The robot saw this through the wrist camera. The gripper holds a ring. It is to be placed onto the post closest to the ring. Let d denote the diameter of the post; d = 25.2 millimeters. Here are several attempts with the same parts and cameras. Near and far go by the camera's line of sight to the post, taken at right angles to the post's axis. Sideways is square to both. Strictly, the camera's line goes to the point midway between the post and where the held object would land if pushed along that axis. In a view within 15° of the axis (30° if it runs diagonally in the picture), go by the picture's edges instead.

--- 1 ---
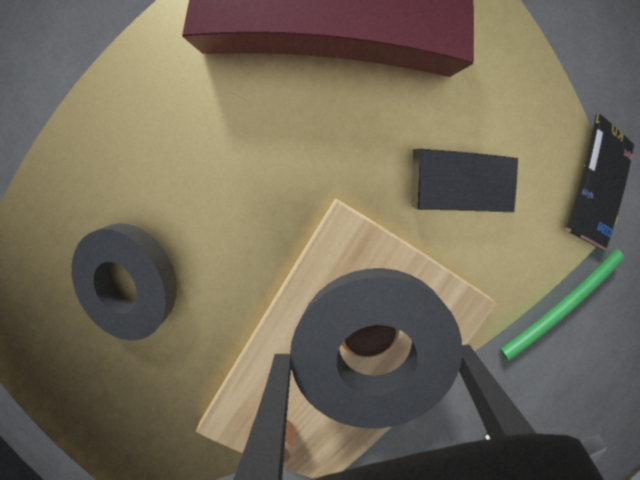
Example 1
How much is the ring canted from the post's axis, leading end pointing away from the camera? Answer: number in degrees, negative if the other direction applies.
+9
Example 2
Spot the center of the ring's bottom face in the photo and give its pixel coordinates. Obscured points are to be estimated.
(375, 344)

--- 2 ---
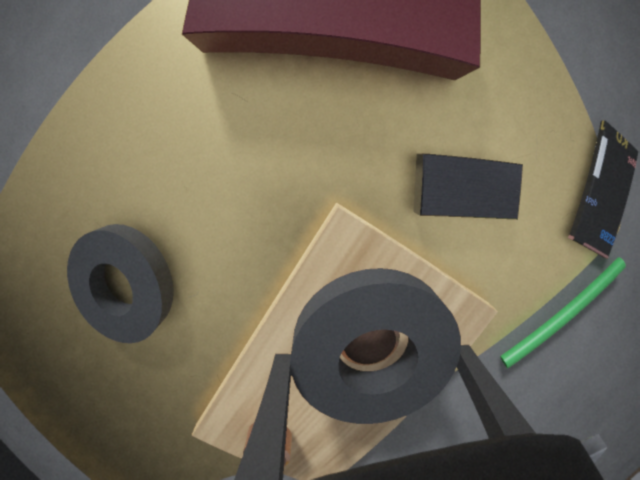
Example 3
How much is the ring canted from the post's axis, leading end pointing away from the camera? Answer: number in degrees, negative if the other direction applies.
0
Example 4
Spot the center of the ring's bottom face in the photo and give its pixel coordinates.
(372, 342)

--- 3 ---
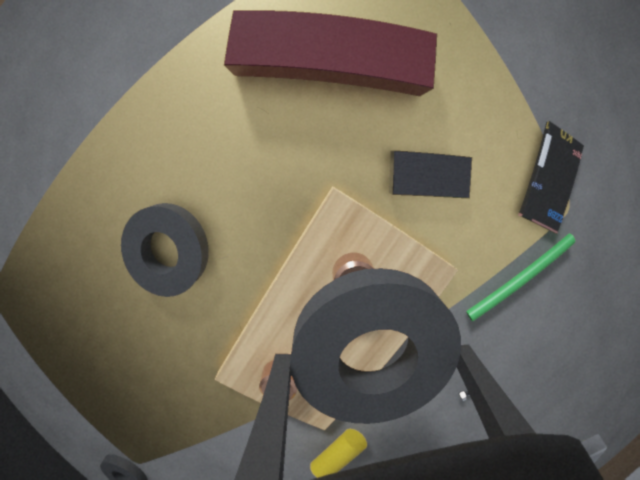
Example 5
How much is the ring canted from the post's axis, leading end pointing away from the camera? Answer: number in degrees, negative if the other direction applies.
0
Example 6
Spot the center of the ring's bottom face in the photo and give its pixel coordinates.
(372, 342)

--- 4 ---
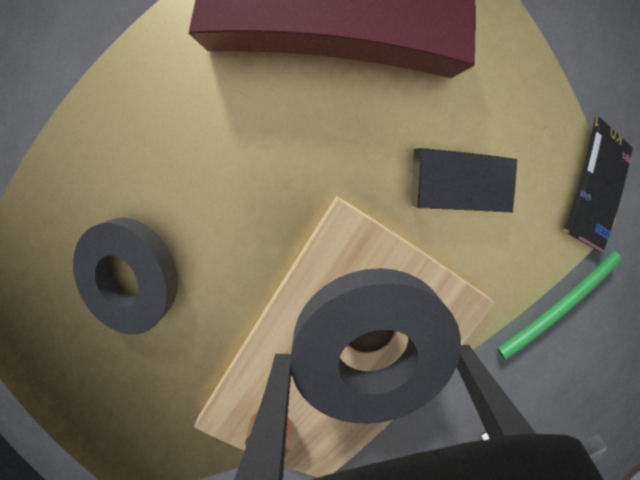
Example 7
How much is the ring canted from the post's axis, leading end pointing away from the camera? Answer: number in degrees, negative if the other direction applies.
0
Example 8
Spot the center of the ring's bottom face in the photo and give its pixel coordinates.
(372, 342)

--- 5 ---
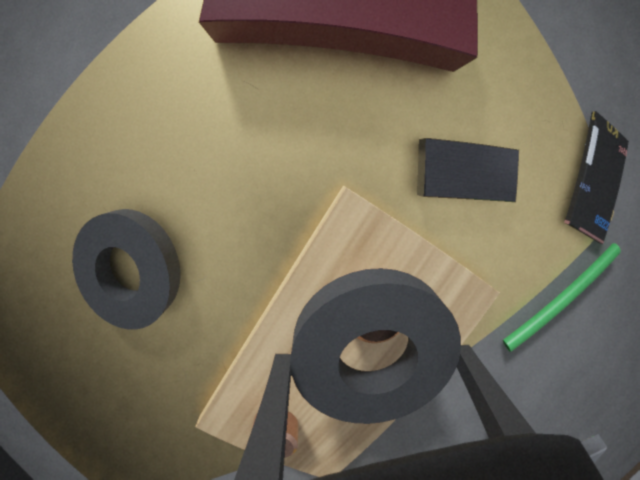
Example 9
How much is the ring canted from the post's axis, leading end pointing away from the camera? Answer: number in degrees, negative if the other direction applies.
-1
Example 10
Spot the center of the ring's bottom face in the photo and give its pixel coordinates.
(372, 342)
